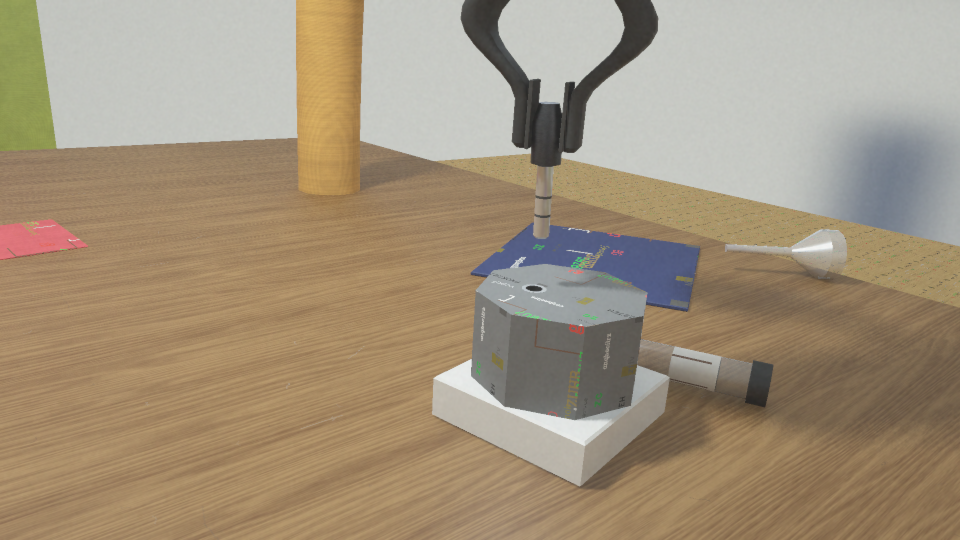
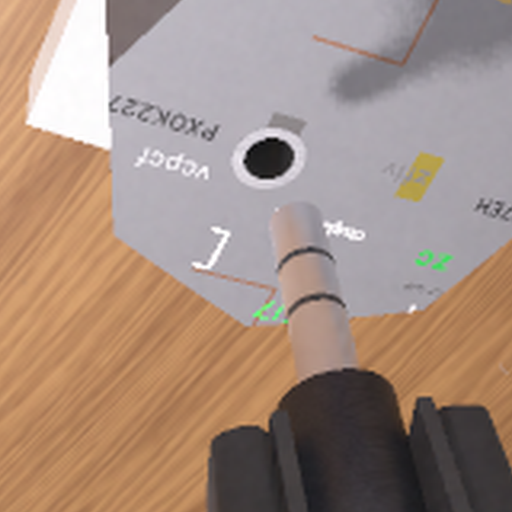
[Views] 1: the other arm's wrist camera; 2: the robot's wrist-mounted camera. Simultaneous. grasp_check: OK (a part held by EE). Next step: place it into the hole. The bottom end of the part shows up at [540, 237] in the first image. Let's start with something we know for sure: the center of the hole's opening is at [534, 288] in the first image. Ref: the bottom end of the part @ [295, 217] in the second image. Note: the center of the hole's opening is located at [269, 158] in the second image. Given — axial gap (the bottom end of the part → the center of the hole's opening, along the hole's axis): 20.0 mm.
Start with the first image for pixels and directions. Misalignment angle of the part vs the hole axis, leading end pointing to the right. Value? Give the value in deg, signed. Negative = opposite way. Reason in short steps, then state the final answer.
Leading end at [540, 237]
50 mm back along its center line: [549, 110]
If it were straight, that would be at [552, 109]
The difference has a component of 3.1 px to the left
At about 2.67 px/mm, that's 3.1 / 2.67 = 1.2 mm
Its back end leans asin(1.2 / 50) = 1° that way, so its leading end points to the right
=> 1
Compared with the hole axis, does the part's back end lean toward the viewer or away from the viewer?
toward
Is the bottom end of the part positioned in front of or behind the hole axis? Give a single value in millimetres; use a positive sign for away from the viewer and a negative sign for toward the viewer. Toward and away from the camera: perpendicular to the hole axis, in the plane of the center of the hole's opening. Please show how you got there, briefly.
The first image: leading end at [540, 237], hole at [534, 288]
The second image: leading end at [295, 217], hole at [269, 158]
Let g be the gap along the axis, d the offset away from the first image's camera, and s the offset to the right in the first image
s ≈ 0.9 mm
In the first image it looks 20.6 mm out along the axis: 0.94 g + 0.34 d = 20.6
In the second image it looks 7.6 mm out along the axis: 0.58 g - 0.81 d + 0.05 s = 7.6
Solving: g = 20.1 mm, d = 5.1 mm
=> 5.1
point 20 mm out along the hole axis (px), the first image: [538, 240]
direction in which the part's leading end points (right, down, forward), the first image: [-0.03, 0.94, 0.35]
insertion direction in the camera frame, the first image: [-0.06, 0.95, 0.32]
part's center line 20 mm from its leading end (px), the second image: [321, 337]
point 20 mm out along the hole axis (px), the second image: [292, 251]
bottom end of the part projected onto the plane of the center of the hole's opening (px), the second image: [270, 126]
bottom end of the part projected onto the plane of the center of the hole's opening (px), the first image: [536, 284]
